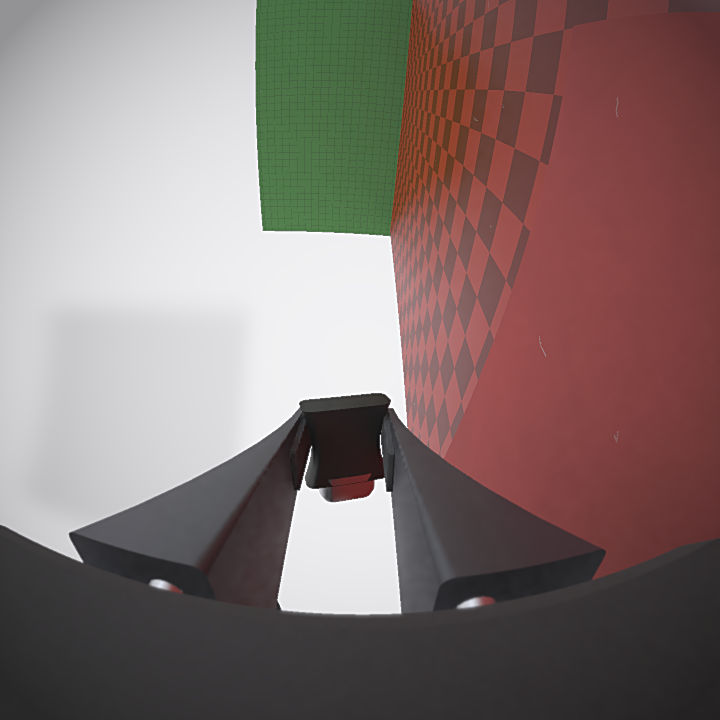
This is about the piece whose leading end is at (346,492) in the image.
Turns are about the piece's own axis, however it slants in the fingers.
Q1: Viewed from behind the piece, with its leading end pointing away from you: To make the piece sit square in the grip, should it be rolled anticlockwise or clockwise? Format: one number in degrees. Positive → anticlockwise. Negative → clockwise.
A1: -16
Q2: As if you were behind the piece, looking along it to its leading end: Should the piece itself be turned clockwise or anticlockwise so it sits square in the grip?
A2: clockwise
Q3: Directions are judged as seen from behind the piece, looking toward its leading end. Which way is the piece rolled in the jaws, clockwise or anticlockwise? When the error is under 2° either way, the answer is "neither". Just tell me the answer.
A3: anticlockwise
